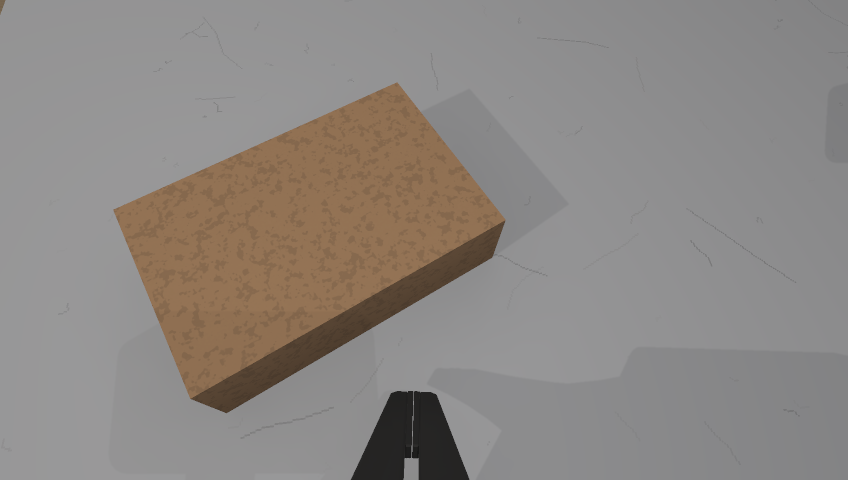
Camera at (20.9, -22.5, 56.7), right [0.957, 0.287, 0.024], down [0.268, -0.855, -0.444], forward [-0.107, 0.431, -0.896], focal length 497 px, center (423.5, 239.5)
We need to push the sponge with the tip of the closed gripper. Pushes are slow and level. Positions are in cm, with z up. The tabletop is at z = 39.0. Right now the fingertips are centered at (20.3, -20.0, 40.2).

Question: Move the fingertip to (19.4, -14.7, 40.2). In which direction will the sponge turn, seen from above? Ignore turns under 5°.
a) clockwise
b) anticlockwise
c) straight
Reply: b

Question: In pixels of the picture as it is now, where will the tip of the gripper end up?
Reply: (433, 245)

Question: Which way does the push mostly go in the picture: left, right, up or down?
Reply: up

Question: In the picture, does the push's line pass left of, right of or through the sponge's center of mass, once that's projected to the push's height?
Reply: Right of it
